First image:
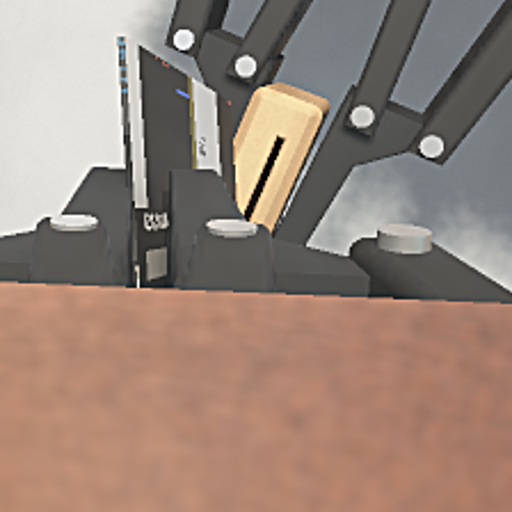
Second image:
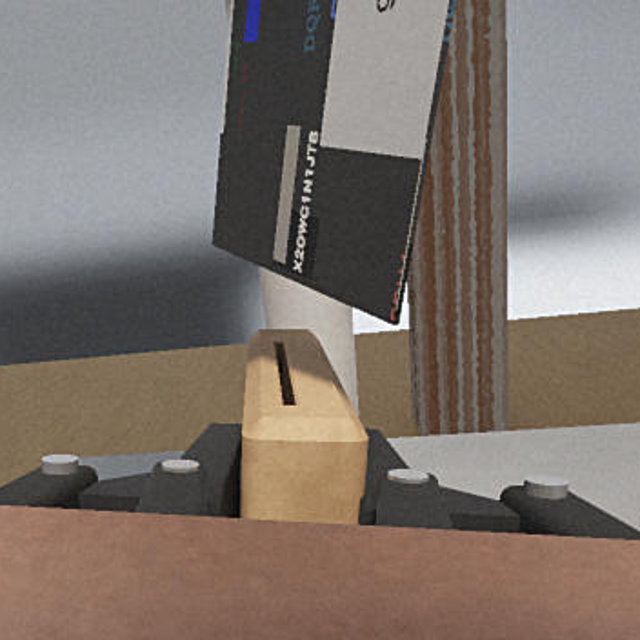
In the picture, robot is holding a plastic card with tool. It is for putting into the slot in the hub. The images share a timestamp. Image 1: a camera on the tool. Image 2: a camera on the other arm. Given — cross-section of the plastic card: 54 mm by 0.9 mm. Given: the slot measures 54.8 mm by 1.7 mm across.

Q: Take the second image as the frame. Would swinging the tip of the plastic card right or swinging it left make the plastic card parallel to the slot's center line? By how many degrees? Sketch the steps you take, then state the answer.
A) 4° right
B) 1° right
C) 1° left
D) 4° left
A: Tip at [287, 277]
30 mm back along its center line: [313, 52]
If it were straight, that would be at [295, 55]
The difference has a component of 17.1 px right
At about 7.49 px/mm, that's 17.1 / 7.49 = 2.3 mm
Its rear end leans asin(2.3 / 30) = 4° that way, so its tip points left
So: A

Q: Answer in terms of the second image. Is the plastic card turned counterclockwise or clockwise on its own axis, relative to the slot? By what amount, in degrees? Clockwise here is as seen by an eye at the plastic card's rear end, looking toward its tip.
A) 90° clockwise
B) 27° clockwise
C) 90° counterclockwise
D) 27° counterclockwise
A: D

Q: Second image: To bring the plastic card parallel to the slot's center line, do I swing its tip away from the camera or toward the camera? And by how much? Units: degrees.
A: toward, 7°

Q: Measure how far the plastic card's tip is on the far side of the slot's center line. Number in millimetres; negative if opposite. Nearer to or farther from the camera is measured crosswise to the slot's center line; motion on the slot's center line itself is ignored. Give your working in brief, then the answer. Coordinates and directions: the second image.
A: The second image: tip at [287, 277], slot at [283, 366]
The first image: tip at [236, 233], slot at [230, 253]
Let g be the gap along the axis, d the offset away from the second image's camera, and s the offset to the right in the second image
s ≈ 0.0 mm
In the second image it looks 13.1 mm out along the axis: 0.98 g + 0.18 d = 13.1
In the first image it looks -4.0 mm out along the axis: 0.23 g + 0.96 d + 0.17 s = -4.0
Solving: g = 14.8 mm, d = -7.7 mm
So: -7.7

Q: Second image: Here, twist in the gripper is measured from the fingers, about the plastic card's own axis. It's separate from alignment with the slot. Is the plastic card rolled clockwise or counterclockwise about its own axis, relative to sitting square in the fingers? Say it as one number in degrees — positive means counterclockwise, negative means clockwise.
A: 5
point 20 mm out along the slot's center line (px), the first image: [217, 271]
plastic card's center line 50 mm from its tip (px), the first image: [189, 241]
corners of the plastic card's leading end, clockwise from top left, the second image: [215, 246], [219, 246], [392, 322], [385, 323]
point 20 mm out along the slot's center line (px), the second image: [288, 239]
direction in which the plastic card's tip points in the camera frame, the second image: [-0.06, 0.92, 0.39]
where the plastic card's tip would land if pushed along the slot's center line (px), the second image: [283, 375]
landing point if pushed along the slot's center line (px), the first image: [245, 222]

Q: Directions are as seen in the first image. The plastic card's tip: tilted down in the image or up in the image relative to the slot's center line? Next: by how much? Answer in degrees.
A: down, 8°

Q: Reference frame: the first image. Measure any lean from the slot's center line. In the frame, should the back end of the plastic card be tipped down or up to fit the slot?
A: down
